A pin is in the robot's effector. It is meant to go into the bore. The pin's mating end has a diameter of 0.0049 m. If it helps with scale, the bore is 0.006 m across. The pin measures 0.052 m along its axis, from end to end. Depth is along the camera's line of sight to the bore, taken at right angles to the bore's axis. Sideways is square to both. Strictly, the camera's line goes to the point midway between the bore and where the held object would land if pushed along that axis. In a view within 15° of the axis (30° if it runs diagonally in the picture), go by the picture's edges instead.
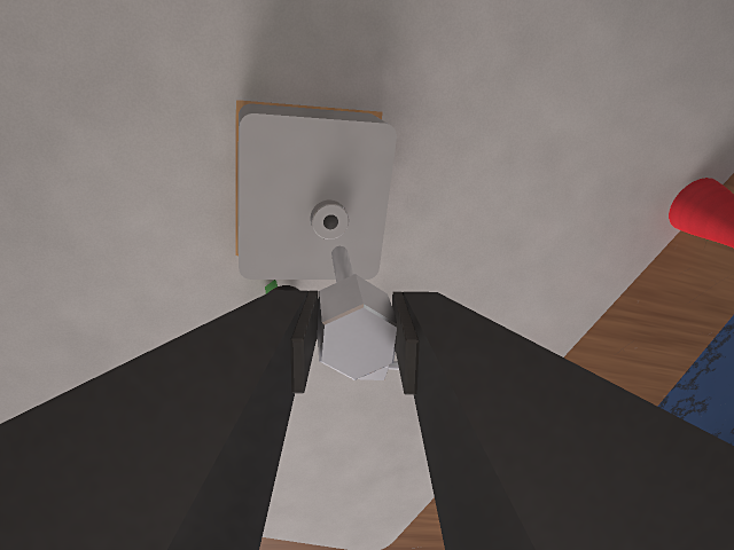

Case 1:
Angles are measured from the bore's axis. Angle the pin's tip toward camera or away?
toward

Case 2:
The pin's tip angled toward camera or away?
away

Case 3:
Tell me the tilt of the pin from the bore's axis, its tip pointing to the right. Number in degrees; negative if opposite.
5

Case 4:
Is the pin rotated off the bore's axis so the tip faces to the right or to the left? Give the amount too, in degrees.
Right, 5°

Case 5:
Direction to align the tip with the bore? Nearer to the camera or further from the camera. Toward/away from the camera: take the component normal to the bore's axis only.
Further

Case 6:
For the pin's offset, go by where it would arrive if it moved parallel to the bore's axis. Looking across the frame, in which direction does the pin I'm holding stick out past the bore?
To the left.

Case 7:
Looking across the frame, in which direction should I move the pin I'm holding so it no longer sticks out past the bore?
To the right.

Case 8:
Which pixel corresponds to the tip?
[339, 253]

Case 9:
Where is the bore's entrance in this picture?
[330, 222]

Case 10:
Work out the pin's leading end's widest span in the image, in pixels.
16 px

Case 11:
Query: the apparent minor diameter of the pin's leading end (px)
15 px

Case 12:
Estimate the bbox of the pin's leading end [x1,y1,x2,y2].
[331, 246, 348, 261]

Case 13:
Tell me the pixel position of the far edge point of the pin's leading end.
[343, 260]

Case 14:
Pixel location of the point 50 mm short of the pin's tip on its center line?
[357, 339]

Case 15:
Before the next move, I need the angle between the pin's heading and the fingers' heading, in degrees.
12°

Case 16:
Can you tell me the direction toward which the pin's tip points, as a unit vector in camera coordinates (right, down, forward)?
[-0.10, -0.41, 0.91]

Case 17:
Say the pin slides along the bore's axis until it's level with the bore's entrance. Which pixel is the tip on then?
[316, 204]
